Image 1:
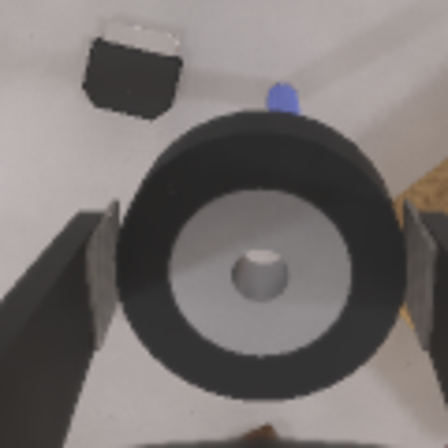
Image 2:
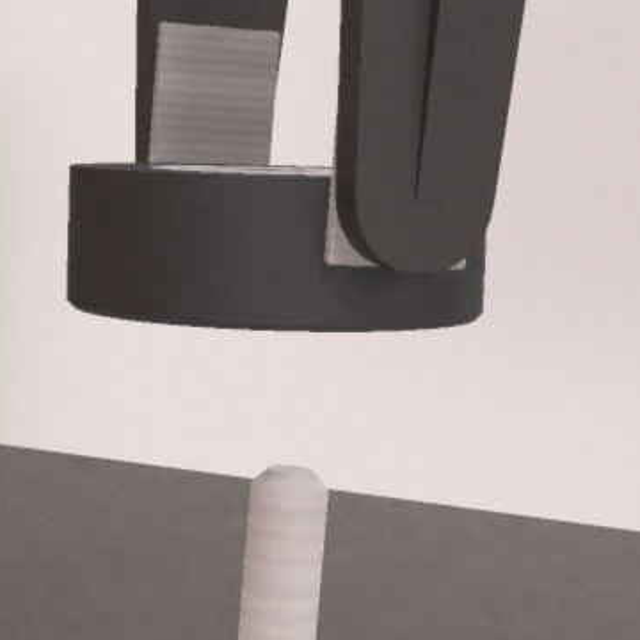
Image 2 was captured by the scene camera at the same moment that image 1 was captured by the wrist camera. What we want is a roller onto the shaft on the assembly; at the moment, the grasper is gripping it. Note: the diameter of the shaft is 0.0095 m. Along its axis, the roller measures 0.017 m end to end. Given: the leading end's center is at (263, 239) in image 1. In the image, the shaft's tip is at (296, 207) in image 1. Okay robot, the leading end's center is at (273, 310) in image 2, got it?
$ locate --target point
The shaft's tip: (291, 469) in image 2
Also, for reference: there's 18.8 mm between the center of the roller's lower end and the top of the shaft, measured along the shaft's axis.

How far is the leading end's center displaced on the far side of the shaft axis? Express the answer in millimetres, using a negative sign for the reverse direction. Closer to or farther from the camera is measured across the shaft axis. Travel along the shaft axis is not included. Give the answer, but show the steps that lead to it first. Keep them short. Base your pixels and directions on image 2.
Image 2: leading end at (273, 310), shaft at (291, 469)
Image 1: leading end at (263, 239), shaft at (296, 207)
Let g be the gap along the axis, d the offset away from image 2's camera, and s the offset to the right in image 2
s ≈ -3.9 mm
In image 2 it looks 19.5 mm out along the axis: 0.98 g + 0.18 d = 19.5
In image 1 it looks -7.0 mm across the axis (right is positive): -0.83 d + 0.56 s = -7.0
Solving: g = 18.8 mm, d = 5.8 mm
Answer: 5.8

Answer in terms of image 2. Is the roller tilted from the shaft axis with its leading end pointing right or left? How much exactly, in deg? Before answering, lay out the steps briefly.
Leading end at (273, 310)
10 mm back along its center line: (275, 230)
If it were straight, that would be at (279, 230)
The difference has a component of 4.1 px left
At about 8.07 px/mm, that's 4.1 / 8.07 = 0.5 mm
Its tail end leans asin(0.5 / 10) = 3° that way, so its leading end points right
Answer: right, 3°

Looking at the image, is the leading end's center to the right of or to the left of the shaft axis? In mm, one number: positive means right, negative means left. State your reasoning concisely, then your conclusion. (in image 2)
Leading end at (273, 310), shaft at (291, 469)
Gap along the axis ≈ 18.8 mm
Pushed straight on, it lands at (260, 458)
Its miss has a component of 31.4 px left
Scale that way ≈ 8.07 px/mm
Offset = 31.4 / 8.07 = 3.9 mm
Answer: -3.9
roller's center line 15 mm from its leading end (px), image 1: (260, 270)
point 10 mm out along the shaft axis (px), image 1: (298, 221)
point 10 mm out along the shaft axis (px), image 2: (298, 389)
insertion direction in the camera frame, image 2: [-0.07, 0.99, 0.12]
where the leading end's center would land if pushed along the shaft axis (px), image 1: (263, 210)
